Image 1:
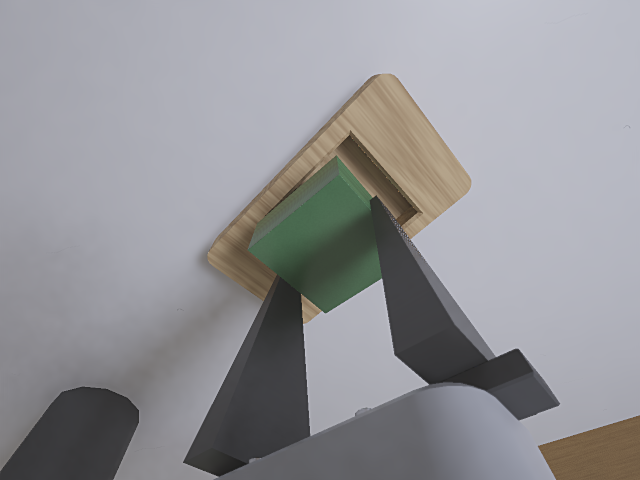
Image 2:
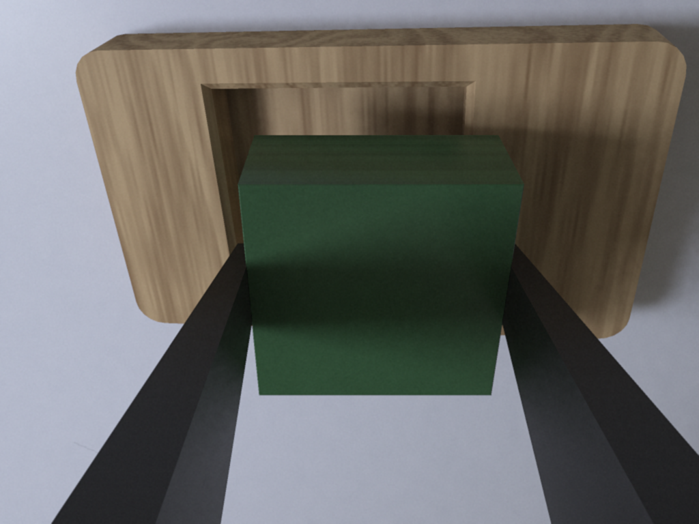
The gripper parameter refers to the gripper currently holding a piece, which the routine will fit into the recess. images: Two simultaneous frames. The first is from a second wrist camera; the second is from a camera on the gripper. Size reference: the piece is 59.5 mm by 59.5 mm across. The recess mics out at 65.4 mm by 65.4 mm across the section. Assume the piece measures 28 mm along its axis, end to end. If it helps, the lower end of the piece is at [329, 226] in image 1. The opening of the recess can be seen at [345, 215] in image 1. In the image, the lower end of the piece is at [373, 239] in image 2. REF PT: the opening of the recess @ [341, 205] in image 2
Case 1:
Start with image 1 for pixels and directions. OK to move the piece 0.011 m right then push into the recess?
Not yet. Swing the piece's back end 6° right and 3° toward the camera, pivoting on its leading end. Twist it 3° counterclockwise, as seen from its back end. Then make that move, and guide it straight in.

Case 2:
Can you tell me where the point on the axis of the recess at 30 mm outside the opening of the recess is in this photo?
[354, 237]

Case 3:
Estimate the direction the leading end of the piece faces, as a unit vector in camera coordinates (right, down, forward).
[0.00, -0.53, 0.85]

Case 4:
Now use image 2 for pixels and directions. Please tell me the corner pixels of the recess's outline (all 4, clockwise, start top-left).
[209, 91], [467, 89], [455, 304], [242, 297]

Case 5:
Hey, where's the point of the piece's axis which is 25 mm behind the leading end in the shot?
[377, 293]

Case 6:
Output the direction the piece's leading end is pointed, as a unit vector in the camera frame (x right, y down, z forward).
[0.00, -0.53, 0.85]

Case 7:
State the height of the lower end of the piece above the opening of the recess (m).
0.010 m

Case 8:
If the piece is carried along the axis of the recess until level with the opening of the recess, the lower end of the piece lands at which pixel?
[376, 222]

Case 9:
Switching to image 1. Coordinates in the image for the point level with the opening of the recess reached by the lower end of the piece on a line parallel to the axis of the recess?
[328, 220]

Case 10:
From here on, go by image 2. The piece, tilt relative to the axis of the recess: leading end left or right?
Left

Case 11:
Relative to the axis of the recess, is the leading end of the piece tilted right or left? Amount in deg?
Left, 6°

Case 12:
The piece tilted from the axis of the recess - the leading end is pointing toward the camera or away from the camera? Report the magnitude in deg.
Away, 2°

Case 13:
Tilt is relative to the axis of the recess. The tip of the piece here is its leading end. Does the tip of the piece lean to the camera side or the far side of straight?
It leans to the far side, by 2°.
